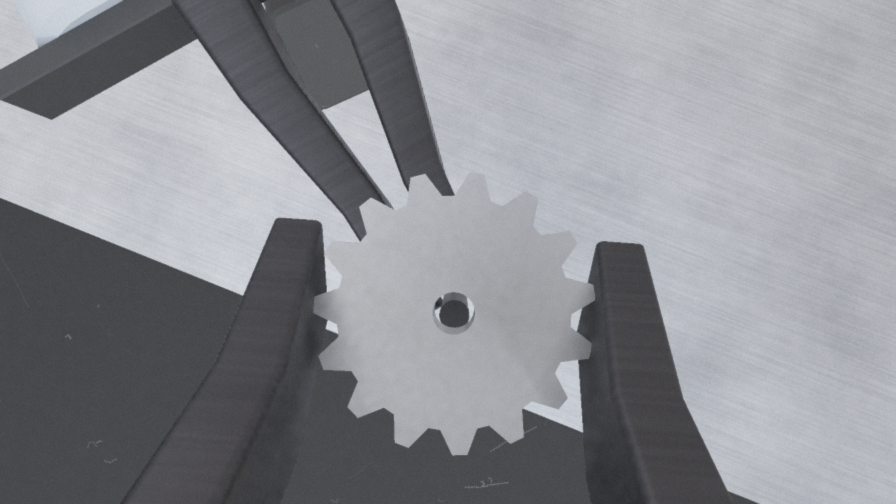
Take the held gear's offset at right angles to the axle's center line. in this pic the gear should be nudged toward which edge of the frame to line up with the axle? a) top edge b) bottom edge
b
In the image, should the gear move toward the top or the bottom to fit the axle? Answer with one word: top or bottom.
bottom
